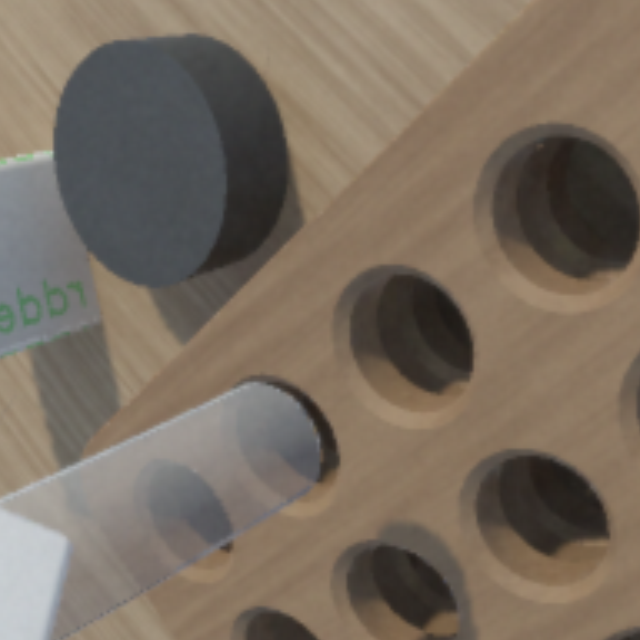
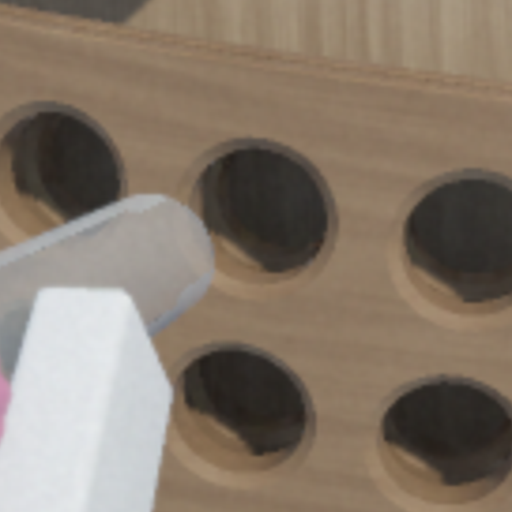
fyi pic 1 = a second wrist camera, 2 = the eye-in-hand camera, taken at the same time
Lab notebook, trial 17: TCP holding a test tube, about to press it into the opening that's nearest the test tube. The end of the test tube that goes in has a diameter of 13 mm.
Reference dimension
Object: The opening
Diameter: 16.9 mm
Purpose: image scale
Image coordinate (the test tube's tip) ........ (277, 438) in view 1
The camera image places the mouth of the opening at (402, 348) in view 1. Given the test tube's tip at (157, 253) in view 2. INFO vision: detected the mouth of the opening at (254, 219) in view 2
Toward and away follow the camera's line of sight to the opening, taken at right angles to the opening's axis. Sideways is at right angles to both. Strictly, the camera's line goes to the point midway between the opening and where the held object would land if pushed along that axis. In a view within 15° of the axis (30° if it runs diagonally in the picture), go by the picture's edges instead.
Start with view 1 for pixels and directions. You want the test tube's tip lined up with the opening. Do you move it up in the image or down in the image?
Up
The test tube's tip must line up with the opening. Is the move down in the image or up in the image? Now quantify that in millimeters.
Up, 1.7 mm
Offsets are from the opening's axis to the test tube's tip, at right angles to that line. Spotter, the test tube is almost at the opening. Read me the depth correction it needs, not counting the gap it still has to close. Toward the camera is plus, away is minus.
+6.2 mm
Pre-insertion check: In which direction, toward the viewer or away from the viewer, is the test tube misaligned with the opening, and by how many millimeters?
Away from the viewer, 6.2 mm
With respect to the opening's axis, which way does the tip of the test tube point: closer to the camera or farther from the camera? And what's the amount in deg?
Closer, 3°
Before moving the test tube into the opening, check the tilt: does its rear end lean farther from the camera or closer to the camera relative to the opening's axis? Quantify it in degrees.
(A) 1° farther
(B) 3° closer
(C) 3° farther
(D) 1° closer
C
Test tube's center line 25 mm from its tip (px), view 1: (95, 536)
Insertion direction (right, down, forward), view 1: [0.51, -0.12, 0.85]
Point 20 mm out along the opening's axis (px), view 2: (213, 258)
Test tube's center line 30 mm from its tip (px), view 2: (35, 324)
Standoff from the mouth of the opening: 18.5 mm
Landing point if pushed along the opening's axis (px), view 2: (201, 218)
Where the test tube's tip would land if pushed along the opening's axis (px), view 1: (374, 382)
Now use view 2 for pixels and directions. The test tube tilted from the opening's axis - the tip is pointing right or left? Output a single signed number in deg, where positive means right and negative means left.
+3
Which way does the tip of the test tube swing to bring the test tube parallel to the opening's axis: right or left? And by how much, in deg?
Left, 3°
